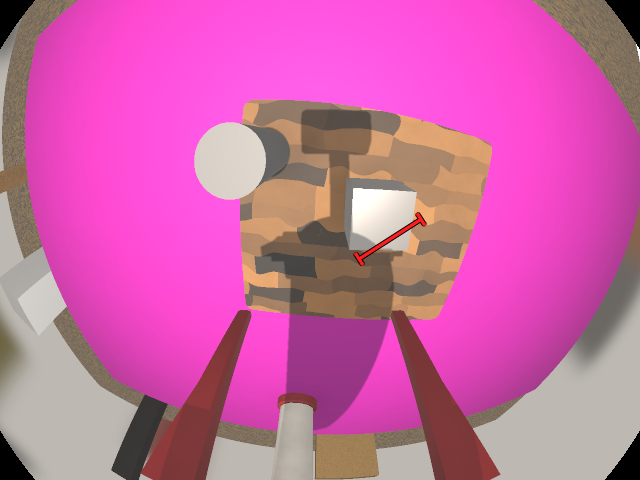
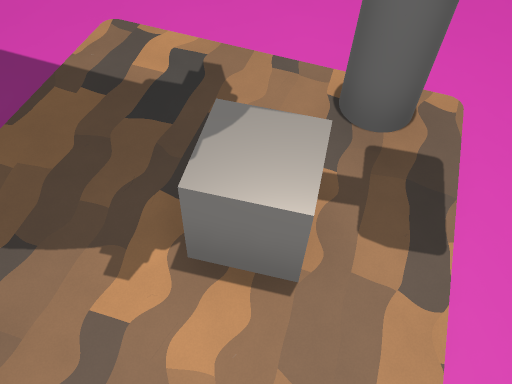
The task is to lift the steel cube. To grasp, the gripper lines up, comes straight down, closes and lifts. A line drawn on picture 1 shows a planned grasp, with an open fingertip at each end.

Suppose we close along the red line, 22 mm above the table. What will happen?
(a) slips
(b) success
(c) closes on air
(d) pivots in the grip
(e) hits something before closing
a
